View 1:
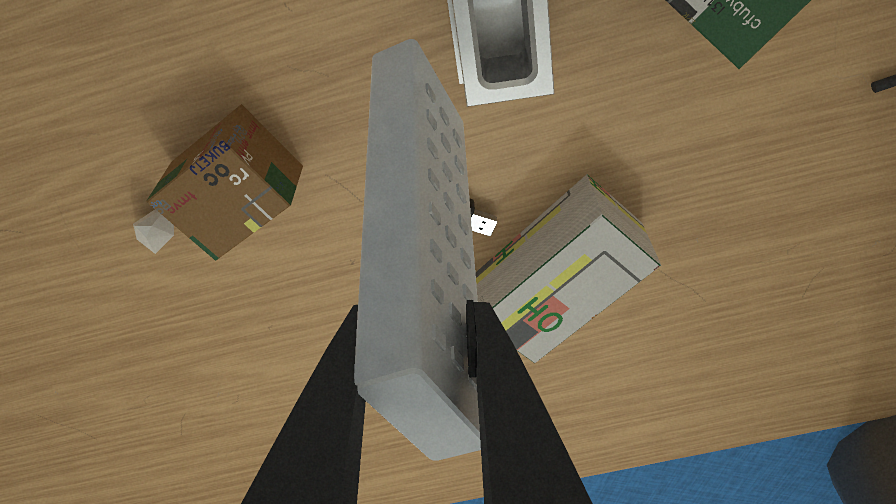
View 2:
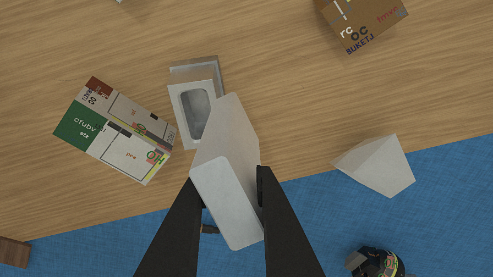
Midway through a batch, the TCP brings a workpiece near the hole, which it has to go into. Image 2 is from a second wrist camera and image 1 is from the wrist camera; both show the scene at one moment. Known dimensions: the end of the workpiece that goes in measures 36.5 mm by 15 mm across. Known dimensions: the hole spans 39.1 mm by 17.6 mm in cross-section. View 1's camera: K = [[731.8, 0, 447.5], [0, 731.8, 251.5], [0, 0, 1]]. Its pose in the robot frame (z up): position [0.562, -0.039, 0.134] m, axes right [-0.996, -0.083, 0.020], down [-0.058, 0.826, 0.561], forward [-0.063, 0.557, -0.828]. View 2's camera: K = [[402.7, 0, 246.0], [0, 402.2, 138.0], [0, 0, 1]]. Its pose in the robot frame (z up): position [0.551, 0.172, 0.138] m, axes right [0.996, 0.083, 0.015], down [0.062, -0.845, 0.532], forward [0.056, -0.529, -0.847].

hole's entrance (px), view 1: (502, 27)
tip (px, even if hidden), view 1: (419, 91)
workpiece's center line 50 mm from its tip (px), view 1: (421, 204)
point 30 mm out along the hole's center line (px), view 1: (511, 57)
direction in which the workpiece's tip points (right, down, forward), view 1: [-0.04, -0.75, 0.67]
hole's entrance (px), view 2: (197, 116)
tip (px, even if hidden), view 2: (236, 121)
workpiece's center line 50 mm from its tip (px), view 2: (234, 147)
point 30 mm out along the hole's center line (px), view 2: (193, 139)
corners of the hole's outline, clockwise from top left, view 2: (178, 93), (204, 89), (215, 138), (191, 141)
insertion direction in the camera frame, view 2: [-0.01, -0.53, 0.85]
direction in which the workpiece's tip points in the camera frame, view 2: [0.00, -0.31, 0.95]
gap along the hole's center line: 27.0 mm
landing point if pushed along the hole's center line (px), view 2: (237, 101)
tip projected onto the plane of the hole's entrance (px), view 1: (420, 61)
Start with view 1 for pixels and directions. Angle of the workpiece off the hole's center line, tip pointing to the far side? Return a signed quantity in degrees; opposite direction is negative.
-14
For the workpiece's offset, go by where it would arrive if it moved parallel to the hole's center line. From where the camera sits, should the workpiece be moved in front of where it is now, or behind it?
in front
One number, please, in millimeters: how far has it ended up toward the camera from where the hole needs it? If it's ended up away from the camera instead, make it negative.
-8.3 mm
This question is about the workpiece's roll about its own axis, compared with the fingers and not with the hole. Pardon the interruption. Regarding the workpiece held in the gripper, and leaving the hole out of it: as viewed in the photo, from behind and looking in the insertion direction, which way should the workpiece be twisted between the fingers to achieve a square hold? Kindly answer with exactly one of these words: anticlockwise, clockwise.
clockwise
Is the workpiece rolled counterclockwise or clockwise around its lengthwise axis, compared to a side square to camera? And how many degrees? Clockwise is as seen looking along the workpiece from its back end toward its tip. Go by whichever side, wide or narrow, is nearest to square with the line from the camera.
counterclockwise, 26°
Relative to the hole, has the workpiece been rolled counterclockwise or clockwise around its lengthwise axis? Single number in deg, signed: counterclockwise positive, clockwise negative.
17
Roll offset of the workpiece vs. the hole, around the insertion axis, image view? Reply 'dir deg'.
ccw 17
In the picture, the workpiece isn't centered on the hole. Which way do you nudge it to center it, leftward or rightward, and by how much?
Rightward, 28.8 mm
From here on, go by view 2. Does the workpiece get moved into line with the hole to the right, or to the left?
left
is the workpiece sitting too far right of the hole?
yes
